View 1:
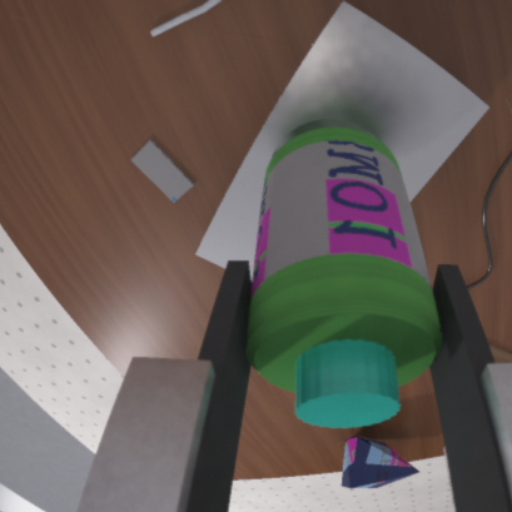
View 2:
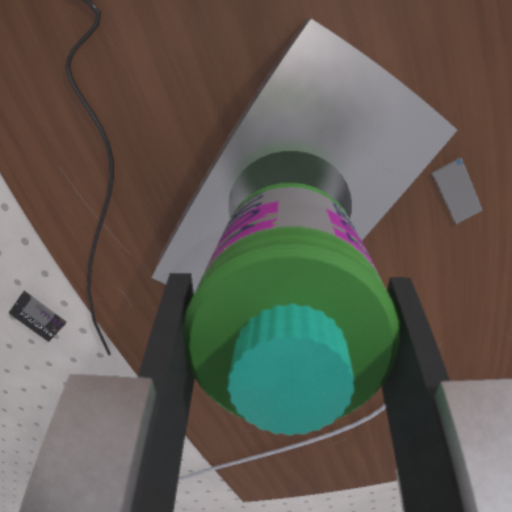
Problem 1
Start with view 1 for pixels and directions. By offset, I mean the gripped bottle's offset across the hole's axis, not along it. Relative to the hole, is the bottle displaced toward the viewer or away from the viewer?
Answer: Toward the viewer
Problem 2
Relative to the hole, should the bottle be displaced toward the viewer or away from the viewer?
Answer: Away from the viewer
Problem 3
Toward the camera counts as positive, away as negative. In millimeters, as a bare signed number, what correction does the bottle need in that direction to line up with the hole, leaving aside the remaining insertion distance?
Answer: -5.7
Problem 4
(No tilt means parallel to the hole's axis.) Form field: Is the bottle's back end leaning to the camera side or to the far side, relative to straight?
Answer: The back end leans 13° to the far side.
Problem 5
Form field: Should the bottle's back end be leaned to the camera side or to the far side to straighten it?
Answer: The back end should be leaned 13° to the camera side.
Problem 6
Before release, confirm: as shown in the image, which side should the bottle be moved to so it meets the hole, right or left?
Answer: Left
